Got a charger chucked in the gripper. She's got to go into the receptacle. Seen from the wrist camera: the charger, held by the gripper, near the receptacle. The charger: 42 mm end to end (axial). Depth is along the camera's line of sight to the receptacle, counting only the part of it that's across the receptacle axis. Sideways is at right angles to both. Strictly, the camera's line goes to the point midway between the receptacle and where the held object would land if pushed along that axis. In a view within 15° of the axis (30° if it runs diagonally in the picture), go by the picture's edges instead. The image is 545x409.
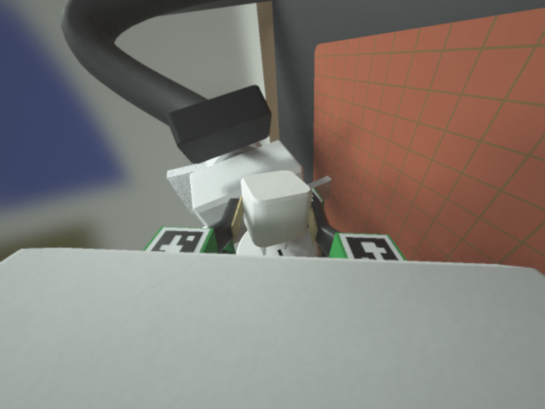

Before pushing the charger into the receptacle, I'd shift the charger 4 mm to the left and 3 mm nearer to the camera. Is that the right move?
Not yet. Tilt the charger's tail end 16° to the left and 12° nearer to the camera, pivoting on its tip. Then make that move, and push it straight in.
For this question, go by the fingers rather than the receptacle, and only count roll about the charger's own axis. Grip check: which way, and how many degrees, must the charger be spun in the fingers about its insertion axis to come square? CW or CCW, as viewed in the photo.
CW 23°
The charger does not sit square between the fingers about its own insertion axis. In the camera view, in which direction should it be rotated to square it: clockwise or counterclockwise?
Clockwise
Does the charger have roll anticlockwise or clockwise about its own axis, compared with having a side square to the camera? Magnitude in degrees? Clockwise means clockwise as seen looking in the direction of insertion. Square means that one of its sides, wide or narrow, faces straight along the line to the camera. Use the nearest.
Anticlockwise, 23°
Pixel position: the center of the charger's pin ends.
(273, 248)
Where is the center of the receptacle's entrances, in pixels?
(270, 259)
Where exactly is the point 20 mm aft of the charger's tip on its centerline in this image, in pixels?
(274, 221)
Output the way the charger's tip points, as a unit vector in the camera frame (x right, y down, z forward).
[-0.02, 0.83, 0.56]
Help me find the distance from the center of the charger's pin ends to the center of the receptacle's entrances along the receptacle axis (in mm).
5 mm
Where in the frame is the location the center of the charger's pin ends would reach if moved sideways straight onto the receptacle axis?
(269, 255)
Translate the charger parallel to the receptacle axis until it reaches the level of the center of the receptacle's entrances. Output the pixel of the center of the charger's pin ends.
(274, 252)
